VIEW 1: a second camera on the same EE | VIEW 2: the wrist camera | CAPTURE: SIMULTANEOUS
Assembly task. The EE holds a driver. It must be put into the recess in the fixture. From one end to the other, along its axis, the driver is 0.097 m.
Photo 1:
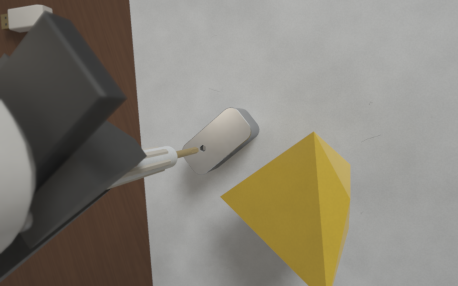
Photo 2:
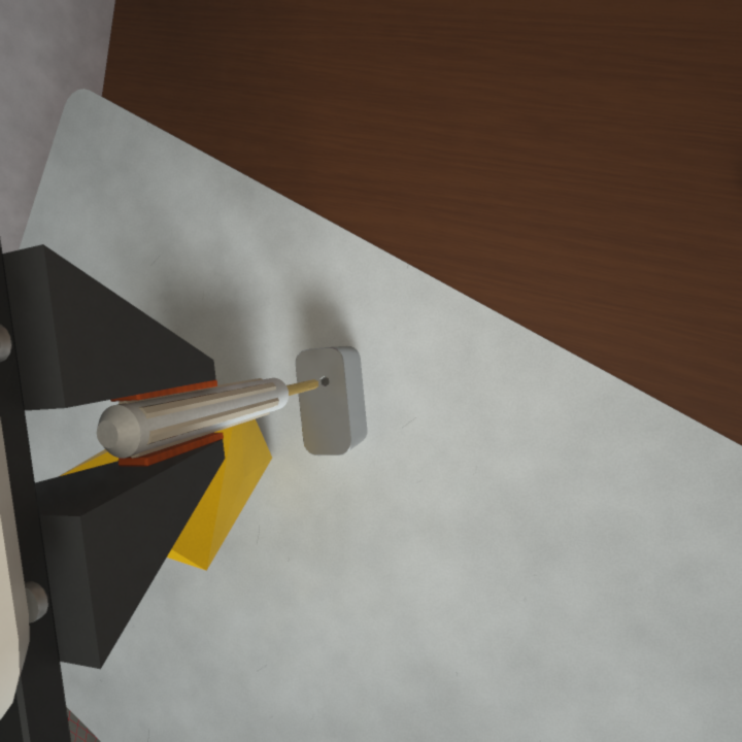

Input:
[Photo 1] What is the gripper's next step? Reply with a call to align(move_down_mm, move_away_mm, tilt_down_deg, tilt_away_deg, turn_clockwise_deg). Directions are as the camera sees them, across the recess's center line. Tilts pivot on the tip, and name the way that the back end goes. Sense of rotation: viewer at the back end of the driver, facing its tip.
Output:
align(0.0, 0.0, 0, 0, 0)
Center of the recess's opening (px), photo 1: (202, 148)
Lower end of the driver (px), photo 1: (196, 150)
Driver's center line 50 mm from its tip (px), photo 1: (147, 161)
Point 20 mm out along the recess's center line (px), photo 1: (188, 151)
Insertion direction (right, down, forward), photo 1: [0.31, -0.08, 0.95]
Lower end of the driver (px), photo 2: (314, 383)
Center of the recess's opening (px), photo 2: (324, 381)
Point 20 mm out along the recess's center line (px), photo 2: (304, 386)
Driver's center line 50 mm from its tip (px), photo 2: (245, 400)
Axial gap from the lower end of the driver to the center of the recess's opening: 10.0 mm
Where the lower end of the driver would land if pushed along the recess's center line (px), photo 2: (324, 381)
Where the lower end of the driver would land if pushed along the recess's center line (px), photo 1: (202, 148)
